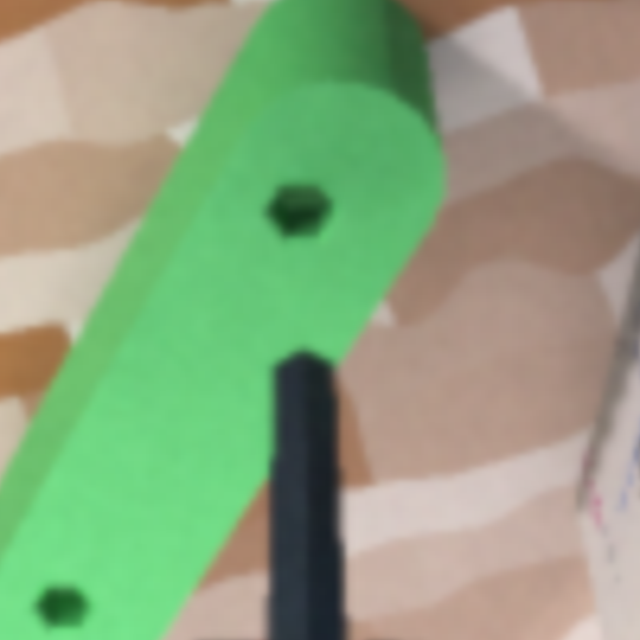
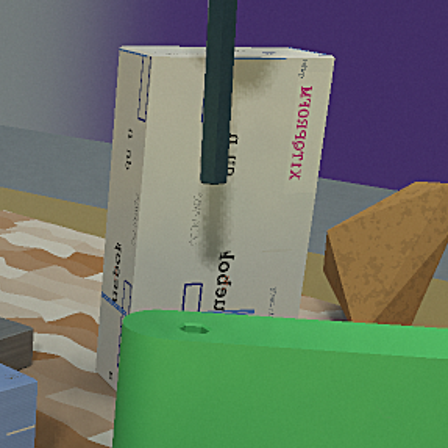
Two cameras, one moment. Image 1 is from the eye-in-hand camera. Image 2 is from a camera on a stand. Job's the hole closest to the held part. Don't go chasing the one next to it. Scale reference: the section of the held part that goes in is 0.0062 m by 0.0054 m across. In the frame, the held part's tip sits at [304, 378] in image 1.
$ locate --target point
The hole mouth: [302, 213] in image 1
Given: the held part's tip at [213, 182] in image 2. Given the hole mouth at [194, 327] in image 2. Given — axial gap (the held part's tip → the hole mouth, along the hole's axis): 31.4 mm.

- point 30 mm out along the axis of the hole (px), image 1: [298, 359]
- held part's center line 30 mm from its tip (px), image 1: [306, 567]
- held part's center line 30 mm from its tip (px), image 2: [221, 30]
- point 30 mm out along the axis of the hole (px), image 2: [209, 189]
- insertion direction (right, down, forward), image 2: [-0.03, 0.93, 0.36]
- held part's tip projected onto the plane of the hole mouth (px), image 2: [197, 326]
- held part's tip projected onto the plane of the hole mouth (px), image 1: [307, 223]
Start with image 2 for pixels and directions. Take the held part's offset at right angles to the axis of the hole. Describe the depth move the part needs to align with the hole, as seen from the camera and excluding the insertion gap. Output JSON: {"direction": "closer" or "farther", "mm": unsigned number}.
{"direction": "closer", "mm": 1.0}
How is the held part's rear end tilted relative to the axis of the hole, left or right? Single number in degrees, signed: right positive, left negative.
-3.1
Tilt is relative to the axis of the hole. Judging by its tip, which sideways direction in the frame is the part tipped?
Right
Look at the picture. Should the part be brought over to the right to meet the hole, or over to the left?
left
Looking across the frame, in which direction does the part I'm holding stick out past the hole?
To the right.
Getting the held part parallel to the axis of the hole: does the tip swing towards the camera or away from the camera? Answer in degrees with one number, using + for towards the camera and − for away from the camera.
1.2
